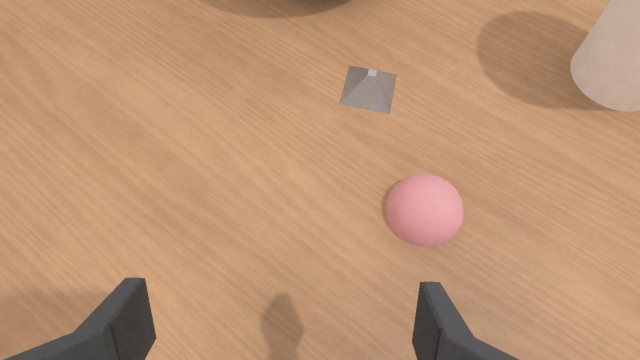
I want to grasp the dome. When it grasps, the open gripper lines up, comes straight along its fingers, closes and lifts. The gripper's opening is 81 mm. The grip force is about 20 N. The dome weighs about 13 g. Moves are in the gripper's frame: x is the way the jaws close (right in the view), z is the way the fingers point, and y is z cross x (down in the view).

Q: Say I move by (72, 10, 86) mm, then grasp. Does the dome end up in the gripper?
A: No
